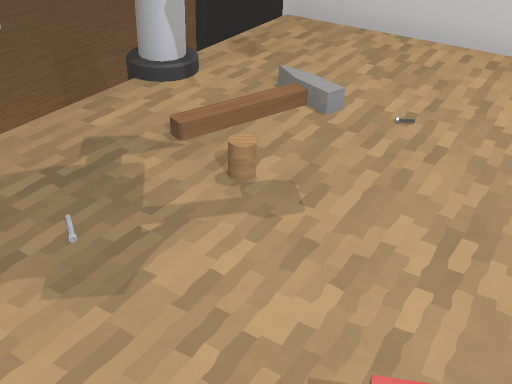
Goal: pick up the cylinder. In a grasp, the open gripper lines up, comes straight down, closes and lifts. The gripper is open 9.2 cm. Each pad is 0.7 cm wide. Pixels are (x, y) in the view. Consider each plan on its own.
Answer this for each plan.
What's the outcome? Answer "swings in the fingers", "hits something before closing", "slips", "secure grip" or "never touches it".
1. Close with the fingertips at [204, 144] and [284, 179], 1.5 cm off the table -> secure grip
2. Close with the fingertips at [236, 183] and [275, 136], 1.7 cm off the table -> slips
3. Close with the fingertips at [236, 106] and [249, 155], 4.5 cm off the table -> never touches it
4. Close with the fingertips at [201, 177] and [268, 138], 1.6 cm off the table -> secure grip
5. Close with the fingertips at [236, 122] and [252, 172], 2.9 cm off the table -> secure grip
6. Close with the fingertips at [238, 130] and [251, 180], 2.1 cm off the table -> secure grip
